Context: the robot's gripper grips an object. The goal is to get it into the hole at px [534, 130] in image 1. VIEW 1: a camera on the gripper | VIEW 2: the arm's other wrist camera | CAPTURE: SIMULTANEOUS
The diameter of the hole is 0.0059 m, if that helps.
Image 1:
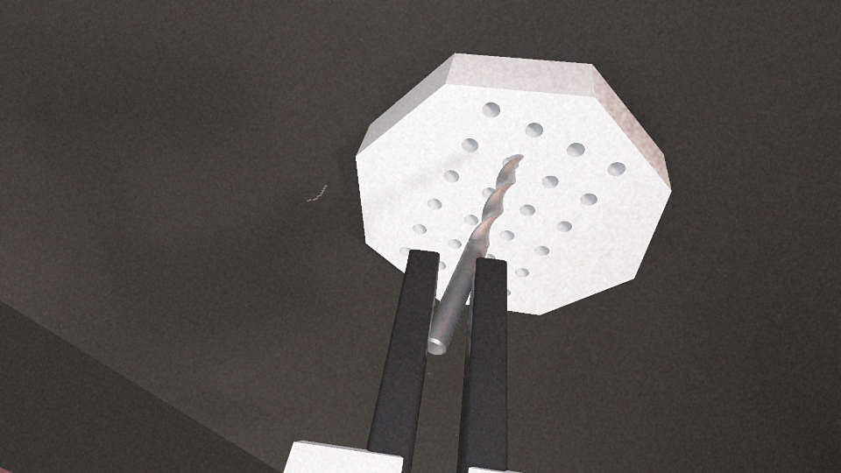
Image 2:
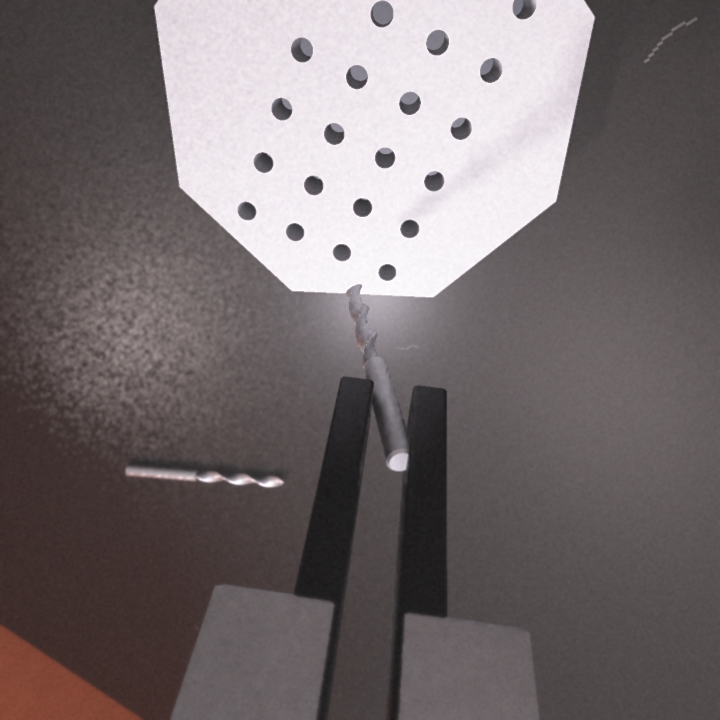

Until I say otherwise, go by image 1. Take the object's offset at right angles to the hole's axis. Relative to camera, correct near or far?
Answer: Far
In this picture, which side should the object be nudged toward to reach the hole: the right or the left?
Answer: It should be nudged toward the right.
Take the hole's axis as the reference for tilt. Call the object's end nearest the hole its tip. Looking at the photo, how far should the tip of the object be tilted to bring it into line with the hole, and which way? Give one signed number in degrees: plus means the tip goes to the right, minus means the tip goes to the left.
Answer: -10°
